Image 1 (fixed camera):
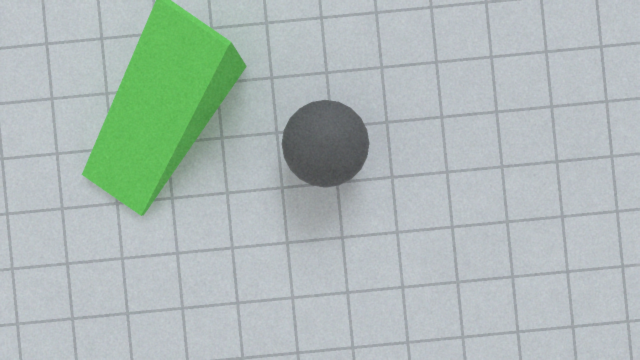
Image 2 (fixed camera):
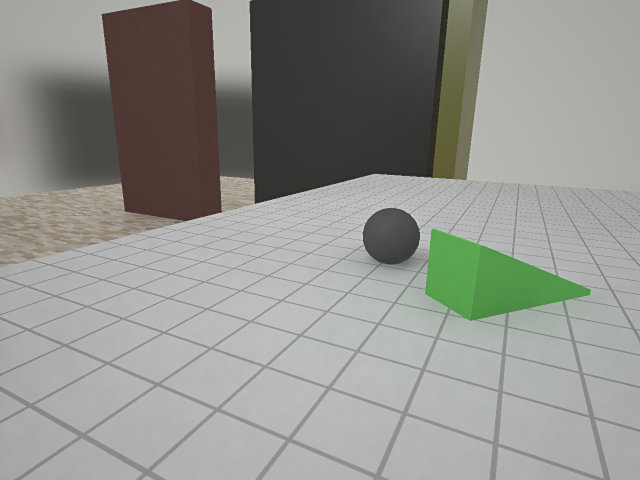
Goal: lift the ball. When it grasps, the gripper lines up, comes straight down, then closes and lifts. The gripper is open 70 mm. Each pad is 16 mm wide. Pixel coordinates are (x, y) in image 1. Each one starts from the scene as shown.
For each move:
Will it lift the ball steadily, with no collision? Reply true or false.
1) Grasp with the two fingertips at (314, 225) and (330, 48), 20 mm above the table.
true
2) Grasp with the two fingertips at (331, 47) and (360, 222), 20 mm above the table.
true
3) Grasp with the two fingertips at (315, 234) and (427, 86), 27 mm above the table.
false
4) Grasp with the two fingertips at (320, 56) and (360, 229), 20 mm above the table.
true
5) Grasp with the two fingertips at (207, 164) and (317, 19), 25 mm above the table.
false
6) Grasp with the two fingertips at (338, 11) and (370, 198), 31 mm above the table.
false
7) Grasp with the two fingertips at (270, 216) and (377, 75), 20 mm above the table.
true
